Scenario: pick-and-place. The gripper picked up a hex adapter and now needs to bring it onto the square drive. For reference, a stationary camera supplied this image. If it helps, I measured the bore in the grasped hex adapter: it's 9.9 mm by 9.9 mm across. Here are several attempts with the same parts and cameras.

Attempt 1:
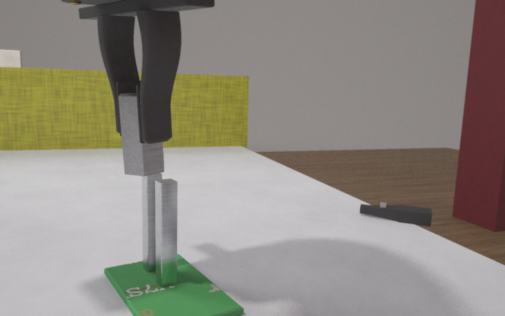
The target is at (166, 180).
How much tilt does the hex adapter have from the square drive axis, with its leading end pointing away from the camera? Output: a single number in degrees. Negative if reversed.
4.4

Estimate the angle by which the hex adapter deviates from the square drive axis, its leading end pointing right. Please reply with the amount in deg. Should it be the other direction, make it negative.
2.9

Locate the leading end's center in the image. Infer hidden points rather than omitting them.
(145, 170)

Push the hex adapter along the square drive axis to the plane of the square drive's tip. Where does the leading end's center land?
(145, 182)

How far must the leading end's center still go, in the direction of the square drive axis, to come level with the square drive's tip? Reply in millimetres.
6.7 mm

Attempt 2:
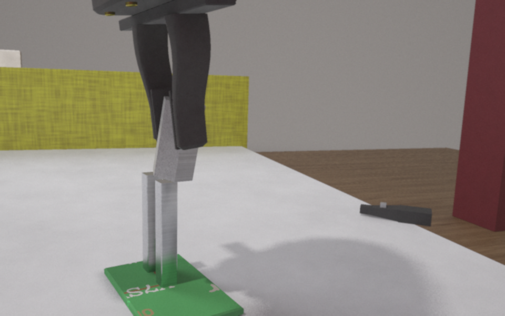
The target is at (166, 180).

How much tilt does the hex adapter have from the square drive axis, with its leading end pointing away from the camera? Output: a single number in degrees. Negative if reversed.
6.0

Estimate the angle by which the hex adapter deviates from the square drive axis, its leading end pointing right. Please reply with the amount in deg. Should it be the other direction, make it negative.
-8.8

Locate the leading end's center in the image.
(172, 175)

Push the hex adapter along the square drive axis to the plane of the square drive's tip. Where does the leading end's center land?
(172, 183)

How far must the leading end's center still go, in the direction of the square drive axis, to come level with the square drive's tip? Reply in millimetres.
4.6 mm

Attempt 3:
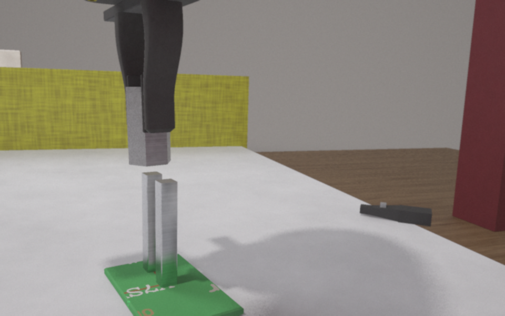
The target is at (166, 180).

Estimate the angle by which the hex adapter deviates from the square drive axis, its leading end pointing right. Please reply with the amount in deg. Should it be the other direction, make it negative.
1.6

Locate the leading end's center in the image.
(150, 162)

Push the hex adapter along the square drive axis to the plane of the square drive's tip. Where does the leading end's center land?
(150, 182)

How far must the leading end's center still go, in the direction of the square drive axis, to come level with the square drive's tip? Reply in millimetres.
10.5 mm

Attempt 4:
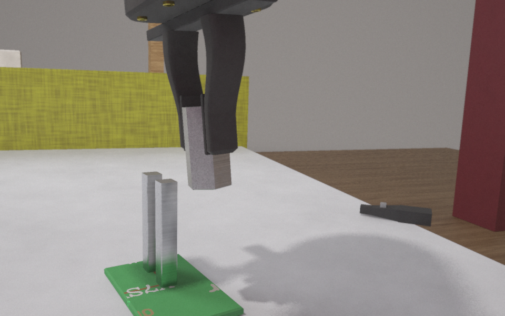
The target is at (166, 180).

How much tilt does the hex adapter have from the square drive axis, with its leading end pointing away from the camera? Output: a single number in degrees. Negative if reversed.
-2.2

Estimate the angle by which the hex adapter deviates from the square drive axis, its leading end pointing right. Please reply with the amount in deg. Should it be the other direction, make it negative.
4.7

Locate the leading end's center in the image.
(209, 185)

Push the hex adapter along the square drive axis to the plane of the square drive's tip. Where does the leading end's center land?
(209, 189)

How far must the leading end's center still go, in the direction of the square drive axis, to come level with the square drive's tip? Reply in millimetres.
2.1 mm

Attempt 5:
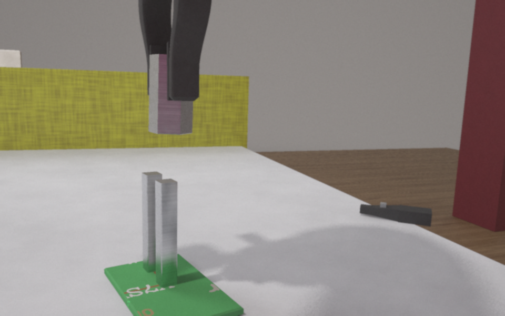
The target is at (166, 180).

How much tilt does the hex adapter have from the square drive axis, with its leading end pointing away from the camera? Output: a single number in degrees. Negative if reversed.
-0.1

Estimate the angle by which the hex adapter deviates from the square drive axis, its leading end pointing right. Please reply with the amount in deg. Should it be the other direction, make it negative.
-1.3

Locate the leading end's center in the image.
(170, 132)

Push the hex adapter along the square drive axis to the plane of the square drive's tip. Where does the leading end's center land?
(170, 181)

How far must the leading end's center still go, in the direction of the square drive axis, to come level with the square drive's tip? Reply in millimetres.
26.5 mm

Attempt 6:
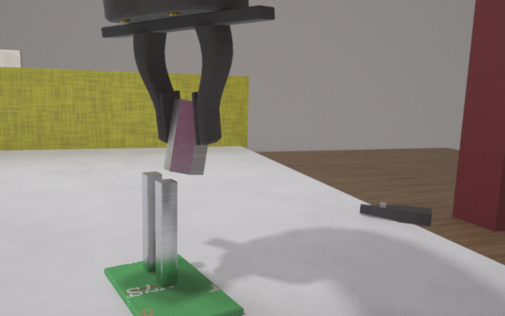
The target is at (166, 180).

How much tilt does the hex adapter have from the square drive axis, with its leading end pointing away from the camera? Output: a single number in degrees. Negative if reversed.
-5.3

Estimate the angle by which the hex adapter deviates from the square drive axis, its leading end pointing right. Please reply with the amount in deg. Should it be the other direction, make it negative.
-8.6

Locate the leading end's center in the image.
(183, 172)

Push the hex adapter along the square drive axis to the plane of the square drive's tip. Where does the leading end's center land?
(183, 177)

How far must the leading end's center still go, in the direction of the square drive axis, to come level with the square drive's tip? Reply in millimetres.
3.0 mm

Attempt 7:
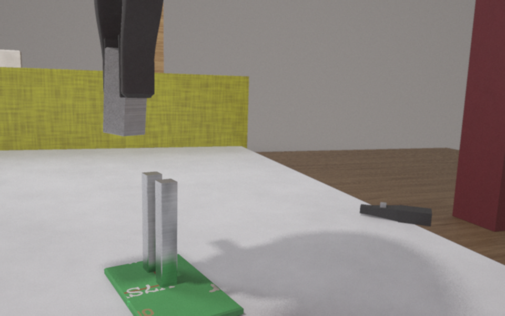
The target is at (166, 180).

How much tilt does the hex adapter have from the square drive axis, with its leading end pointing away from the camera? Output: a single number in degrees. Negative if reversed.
7.6

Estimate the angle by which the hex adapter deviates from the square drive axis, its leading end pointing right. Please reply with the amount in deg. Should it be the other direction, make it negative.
-3.3

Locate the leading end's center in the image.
(124, 130)

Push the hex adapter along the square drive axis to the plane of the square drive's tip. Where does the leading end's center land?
(125, 184)

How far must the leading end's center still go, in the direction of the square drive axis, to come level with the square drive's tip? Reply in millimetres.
28.0 mm

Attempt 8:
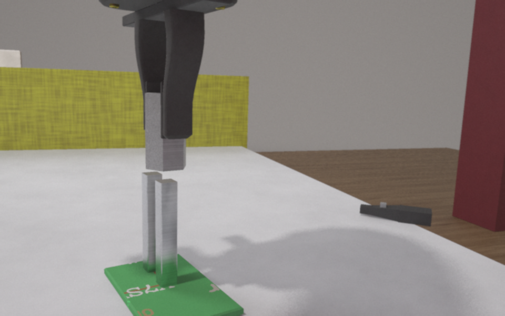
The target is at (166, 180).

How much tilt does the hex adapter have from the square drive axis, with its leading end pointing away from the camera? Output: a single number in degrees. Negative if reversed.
0.0

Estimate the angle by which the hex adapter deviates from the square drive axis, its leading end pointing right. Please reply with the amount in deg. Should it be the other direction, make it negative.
0.0

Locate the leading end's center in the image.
(166, 167)

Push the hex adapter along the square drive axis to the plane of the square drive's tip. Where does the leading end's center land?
(166, 180)

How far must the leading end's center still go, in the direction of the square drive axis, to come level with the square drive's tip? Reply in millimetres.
7.3 mm
